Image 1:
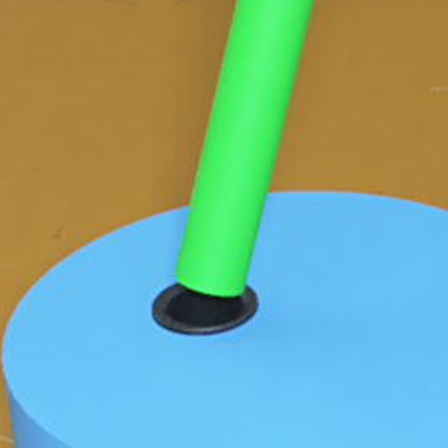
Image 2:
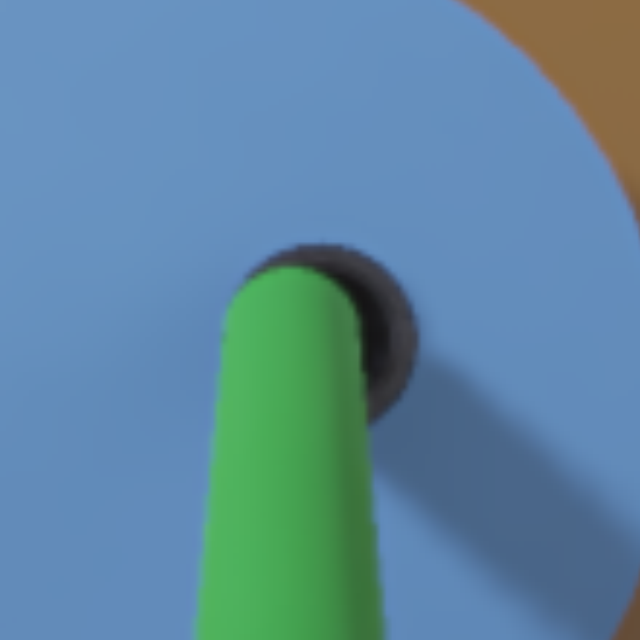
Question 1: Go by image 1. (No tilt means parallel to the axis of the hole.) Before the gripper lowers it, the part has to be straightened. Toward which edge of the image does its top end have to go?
Left
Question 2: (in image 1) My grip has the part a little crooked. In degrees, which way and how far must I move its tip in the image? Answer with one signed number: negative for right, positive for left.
-18°
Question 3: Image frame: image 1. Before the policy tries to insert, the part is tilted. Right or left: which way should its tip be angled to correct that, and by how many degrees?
Right, 18 degrees
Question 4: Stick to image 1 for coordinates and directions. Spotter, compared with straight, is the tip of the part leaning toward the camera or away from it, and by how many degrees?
Toward the camera, 11°
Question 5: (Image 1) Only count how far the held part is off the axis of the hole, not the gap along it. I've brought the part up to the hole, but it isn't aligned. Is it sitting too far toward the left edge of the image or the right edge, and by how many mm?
The right edge, 1 mm
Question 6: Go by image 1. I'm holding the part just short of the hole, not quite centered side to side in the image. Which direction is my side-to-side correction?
Leftward.
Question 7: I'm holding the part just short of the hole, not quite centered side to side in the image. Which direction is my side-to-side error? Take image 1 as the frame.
Rightward.
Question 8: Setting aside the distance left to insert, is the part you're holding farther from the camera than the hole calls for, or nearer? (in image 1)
Nearer
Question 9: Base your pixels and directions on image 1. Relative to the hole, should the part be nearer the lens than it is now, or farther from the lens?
Farther
